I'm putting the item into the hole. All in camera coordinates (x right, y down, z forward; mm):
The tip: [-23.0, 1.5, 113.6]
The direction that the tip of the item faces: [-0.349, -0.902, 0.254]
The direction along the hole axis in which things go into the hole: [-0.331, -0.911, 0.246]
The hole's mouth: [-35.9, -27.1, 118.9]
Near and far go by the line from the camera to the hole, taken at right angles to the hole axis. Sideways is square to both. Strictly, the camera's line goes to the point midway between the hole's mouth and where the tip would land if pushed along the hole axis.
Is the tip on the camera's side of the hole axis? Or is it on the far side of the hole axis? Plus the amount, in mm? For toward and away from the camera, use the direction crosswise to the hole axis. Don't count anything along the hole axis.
2 mm to the far side

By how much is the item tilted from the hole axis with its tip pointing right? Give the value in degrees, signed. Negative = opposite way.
-1

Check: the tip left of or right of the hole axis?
Right

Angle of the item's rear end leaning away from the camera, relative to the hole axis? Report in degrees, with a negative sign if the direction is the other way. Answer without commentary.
-1
